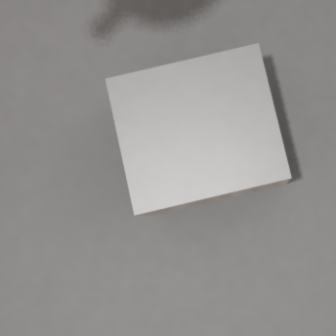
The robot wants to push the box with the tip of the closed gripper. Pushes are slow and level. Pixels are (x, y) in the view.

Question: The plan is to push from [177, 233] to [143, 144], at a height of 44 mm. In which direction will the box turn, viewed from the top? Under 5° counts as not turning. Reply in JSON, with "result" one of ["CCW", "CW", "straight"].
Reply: {"result": "CW"}
